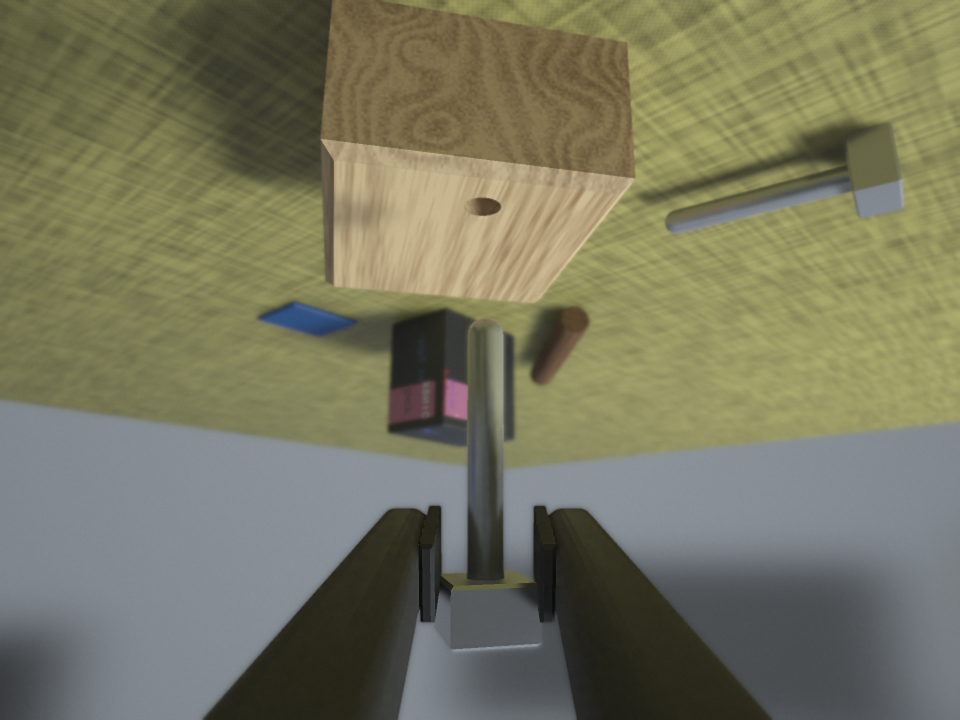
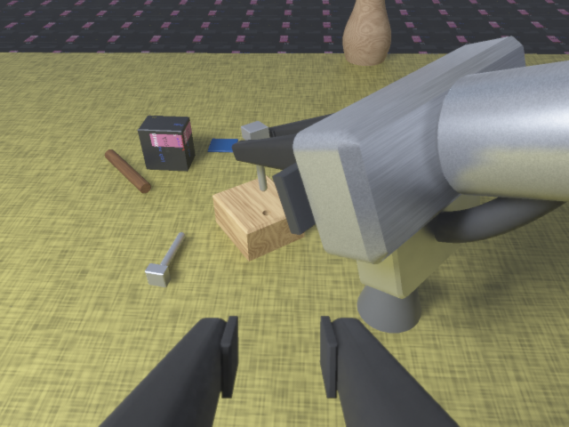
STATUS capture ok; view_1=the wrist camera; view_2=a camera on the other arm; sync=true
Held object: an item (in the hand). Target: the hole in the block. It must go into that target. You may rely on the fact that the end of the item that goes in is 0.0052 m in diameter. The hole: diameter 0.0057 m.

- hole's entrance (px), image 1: [482, 206]
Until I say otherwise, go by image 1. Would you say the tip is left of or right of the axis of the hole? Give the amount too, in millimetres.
right, 0.6 mm
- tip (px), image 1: [485, 318]
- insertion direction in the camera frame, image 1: [0.01, -0.96, 0.28]
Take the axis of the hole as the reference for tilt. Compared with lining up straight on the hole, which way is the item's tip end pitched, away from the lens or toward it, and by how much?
Toward the lens, 7°
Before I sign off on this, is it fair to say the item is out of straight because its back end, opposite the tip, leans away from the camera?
Yes
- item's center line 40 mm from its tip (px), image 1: [485, 603]
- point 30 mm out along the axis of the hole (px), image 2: [265, 175]
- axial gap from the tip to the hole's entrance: 17.6 mm
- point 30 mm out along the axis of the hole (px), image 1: [481, 399]
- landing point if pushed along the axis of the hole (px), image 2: [265, 212]
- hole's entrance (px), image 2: [266, 212]
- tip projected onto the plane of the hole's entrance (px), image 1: [486, 210]
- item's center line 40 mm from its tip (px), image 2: [255, 133]
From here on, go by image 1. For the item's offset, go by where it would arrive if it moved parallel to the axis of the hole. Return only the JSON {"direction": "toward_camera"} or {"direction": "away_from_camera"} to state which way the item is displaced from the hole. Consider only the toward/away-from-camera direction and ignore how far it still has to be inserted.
{"direction": "away_from_camera"}
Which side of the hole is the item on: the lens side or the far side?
the far side
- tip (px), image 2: [263, 191]
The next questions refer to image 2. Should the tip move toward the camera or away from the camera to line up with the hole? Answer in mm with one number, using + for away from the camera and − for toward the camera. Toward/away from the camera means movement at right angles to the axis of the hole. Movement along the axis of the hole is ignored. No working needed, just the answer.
-0.4
